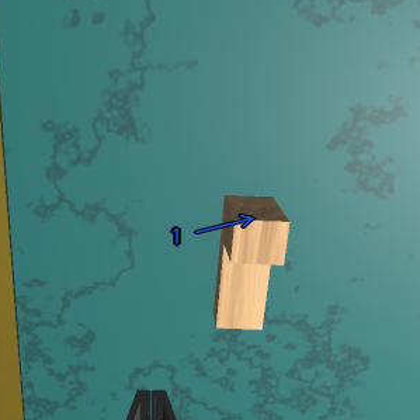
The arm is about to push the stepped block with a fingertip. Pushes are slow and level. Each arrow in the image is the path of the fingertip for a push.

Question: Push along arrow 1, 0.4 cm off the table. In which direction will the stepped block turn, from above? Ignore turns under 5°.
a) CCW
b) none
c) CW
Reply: c
